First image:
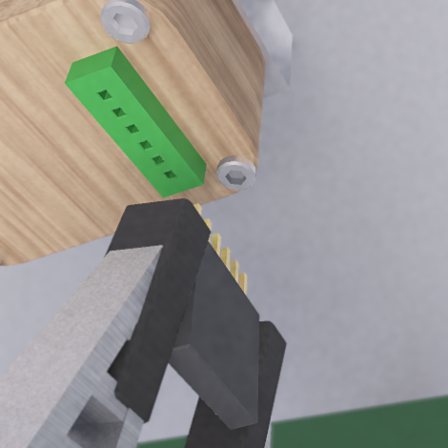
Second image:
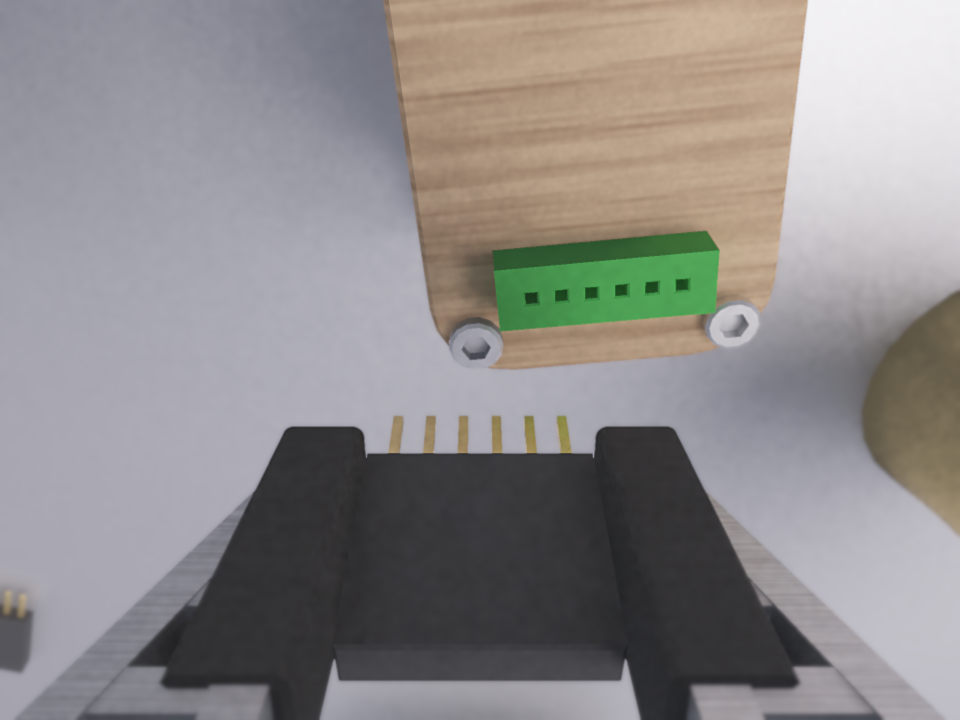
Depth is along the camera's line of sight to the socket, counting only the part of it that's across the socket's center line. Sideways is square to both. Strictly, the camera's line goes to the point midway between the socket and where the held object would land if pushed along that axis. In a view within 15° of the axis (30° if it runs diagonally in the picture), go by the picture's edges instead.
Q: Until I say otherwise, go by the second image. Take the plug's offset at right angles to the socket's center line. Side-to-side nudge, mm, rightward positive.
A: 16 mm
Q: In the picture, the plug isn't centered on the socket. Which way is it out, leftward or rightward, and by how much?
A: Leftward, 16 mm
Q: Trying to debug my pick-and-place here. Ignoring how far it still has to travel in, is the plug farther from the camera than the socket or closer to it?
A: Farther
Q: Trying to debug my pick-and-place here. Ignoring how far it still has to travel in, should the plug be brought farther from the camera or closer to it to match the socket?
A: Closer
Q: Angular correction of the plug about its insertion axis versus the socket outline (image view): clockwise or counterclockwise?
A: counterclockwise
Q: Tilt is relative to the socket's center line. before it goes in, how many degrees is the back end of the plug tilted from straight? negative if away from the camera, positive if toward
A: -2°
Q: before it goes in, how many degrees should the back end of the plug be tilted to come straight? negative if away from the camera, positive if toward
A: +2°
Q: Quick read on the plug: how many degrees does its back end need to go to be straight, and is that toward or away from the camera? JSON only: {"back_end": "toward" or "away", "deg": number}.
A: {"back_end": "toward", "deg": 2}
